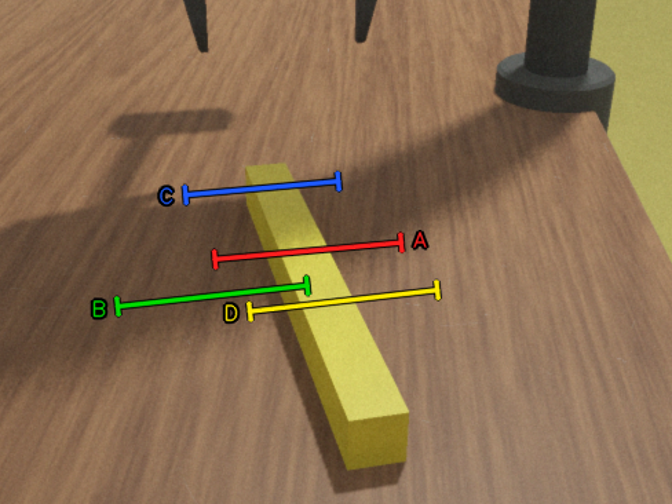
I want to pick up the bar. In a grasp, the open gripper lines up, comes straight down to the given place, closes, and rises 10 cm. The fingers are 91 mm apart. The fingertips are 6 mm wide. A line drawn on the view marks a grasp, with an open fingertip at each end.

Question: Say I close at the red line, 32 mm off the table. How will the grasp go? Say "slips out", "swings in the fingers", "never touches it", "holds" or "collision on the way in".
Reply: never touches it
